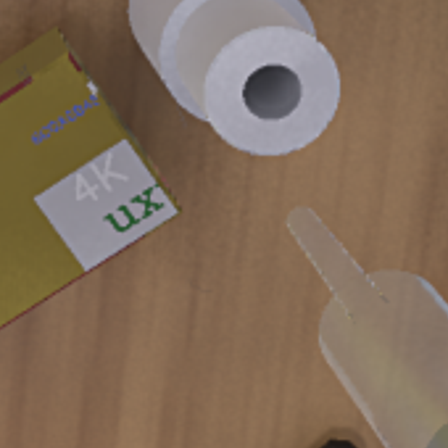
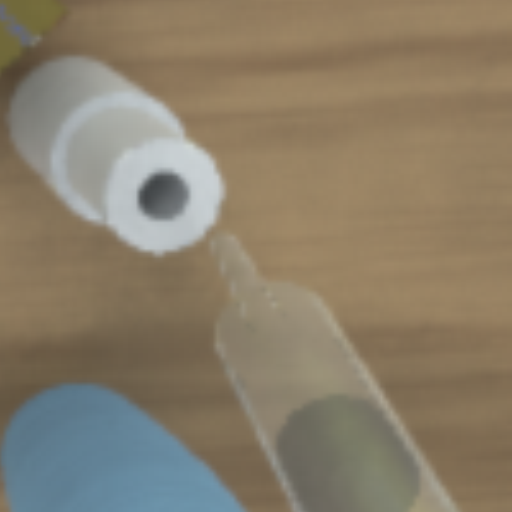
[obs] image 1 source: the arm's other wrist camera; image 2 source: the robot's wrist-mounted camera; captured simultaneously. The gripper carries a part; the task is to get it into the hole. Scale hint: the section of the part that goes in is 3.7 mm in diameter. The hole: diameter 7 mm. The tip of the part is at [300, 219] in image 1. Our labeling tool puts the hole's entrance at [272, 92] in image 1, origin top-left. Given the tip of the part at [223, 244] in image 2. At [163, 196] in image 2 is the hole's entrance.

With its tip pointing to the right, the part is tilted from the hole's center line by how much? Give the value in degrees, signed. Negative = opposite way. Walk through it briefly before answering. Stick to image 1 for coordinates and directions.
Tip at [300, 219]
30 mm back along its center line: [414, 369]
If it were straight, that would be at [381, 331]
The difference has a component of 37.2 px to the right
At about 11.7 px/mm, that's 37.2 / 11.7 = 3.2 mm
Its back end leans asin(3.2 / 30) = 6° that way, so its tip points to the left
=> -6

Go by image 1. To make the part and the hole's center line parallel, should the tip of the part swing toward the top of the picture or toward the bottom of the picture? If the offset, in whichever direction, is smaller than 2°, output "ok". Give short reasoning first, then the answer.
Tip at [300, 219]
30 mm back along its center line: [414, 369]
If it were straight, that would be at [381, 331]
The difference has a component of 39.6 px toward the bottom of the picture
At about 10.75 px/mm, that's 39.6 / 10.75 = 3.7 mm
Its back end leans asin(3.7 / 30) = 7° that way, so its tip points toward the top of the picture
=> Down

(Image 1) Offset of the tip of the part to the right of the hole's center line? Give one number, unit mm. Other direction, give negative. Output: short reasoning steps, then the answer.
Tip at [300, 219], hole at [272, 92]
Gap along the axis ≈ 35.3 mm
Pushed straight in, it lands at [231, 124]
Its miss has a component of 38.5 px to the left
Scale that way ≈ 8.47 px/mm
Offset = 38.5 / 8.47 = 4.5 mm
=> -4.5

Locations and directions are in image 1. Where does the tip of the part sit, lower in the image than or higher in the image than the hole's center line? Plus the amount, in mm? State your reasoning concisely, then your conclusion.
Tip at [300, 219], hole at [272, 92]
Gap along the axis ≈ 35.3 mm
Pushed straight in, it lands at [231, 124]
Its miss has a component of 32.7 px toward the bottom of the picture
Scale that way ≈ 8.06 px/mm
Offset = 32.7 / 8.06 = 4.1 mm
=> Lower, 4.1 mm
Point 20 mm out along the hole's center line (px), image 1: [312, 139]
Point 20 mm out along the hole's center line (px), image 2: [214, 239]
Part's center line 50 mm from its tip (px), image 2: [354, 478]
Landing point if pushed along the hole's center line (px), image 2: [131, 167]

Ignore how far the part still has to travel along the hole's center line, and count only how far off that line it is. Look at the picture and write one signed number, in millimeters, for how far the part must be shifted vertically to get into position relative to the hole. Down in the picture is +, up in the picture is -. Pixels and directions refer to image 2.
+4.1 mm

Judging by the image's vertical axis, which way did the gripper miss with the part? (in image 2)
Up

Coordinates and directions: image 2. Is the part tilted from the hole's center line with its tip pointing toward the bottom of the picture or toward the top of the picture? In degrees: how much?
Up, 7°
